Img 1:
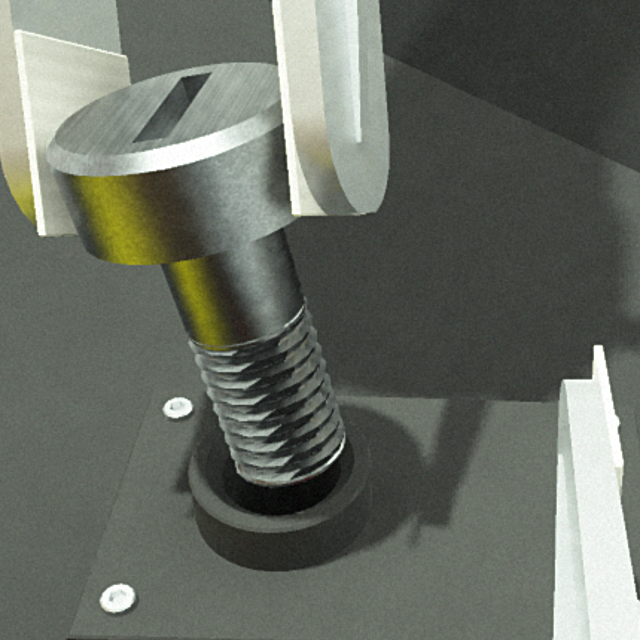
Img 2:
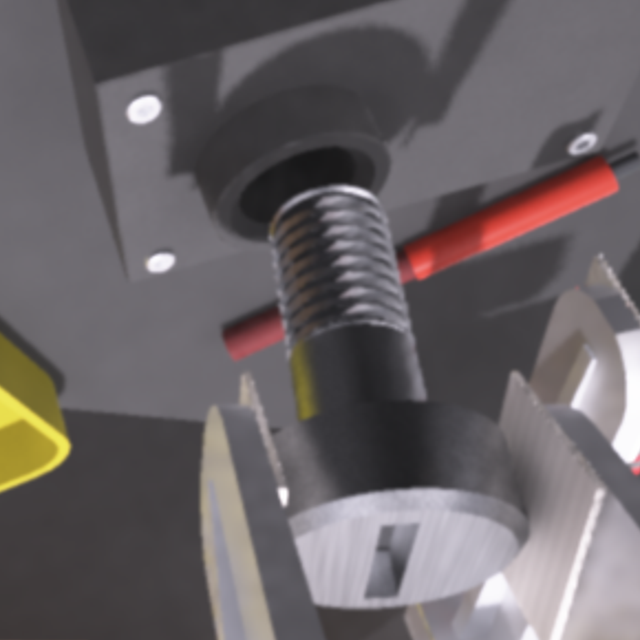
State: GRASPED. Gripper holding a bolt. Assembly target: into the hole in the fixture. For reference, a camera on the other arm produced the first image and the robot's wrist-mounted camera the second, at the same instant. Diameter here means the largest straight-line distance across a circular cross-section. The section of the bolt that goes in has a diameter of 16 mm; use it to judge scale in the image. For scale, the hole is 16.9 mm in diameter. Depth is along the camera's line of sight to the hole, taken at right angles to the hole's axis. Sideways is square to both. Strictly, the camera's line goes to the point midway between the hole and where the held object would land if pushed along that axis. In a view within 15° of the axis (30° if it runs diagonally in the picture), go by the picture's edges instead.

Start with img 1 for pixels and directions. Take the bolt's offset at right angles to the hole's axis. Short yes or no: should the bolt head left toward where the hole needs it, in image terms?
Yes
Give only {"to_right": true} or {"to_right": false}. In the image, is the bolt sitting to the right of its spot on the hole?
{"to_right": true}
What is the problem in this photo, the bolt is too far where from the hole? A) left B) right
B
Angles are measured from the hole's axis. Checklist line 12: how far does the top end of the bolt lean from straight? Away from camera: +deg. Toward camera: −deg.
9.6°
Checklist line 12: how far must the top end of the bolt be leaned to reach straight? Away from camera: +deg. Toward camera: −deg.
-9.6°
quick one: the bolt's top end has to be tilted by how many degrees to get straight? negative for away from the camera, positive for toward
+9.6°
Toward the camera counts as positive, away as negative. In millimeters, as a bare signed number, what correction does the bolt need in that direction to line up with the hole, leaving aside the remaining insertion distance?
-2.2
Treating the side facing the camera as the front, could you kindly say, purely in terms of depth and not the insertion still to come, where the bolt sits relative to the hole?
In front of it
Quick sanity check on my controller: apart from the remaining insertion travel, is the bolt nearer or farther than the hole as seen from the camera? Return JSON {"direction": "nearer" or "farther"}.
{"direction": "nearer"}
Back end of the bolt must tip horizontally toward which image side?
Right
